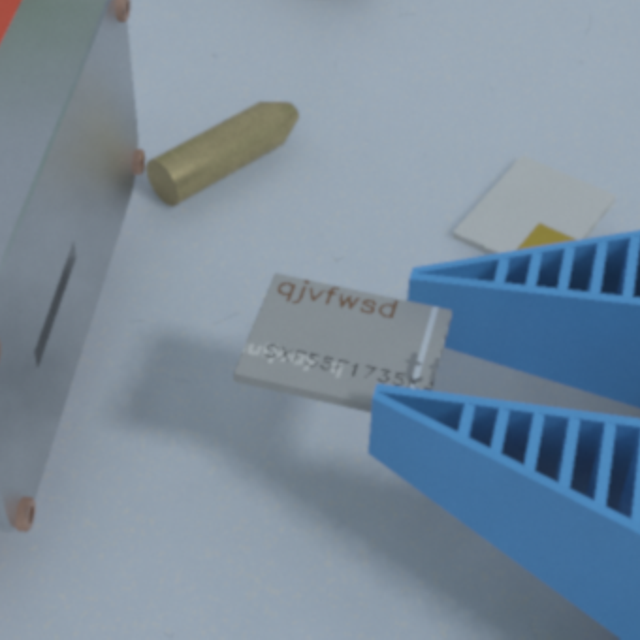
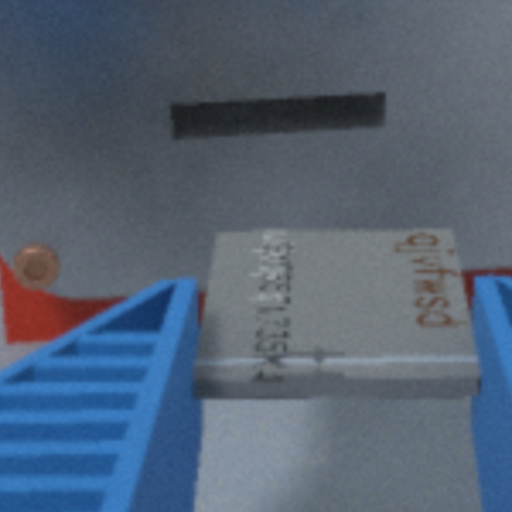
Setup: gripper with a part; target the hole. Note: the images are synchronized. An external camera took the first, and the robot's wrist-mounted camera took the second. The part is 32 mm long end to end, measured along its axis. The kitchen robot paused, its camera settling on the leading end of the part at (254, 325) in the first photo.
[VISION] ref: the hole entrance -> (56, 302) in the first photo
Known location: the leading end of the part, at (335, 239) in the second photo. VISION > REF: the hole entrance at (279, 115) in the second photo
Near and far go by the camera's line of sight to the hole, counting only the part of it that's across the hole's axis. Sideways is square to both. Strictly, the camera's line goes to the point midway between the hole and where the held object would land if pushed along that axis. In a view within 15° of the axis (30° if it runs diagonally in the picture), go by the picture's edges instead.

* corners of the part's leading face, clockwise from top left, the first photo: (274, 272), (274, 281), (233, 381), (232, 373)
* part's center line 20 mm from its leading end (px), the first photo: (368, 350)
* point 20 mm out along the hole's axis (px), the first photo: (172, 312)
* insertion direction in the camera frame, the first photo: [-0.99, -0.08, 0.06]
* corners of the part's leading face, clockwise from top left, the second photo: (217, 230), (452, 228), (451, 247), (218, 249)
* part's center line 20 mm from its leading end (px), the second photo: (335, 324)
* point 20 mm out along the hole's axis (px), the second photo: (303, 169)
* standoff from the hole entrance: 33.8 mm
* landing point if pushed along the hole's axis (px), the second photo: (290, 137)
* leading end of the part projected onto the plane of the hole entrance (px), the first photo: (60, 308)
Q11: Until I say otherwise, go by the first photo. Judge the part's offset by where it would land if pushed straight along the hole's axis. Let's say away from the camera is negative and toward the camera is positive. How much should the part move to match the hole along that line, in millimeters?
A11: +2.9 mm
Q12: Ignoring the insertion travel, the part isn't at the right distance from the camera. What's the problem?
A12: It's too far from the camera.
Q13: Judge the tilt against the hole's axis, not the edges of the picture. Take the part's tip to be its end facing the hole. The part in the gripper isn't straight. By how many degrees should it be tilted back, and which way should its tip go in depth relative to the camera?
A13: 6°, tip toward the camera
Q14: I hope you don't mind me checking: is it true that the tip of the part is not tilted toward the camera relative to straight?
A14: Yes
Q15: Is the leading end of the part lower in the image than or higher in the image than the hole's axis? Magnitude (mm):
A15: 1.0 mm lower
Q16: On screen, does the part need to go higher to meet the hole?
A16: Yes
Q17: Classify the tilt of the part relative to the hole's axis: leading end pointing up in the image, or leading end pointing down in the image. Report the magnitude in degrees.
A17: 7 degrees up
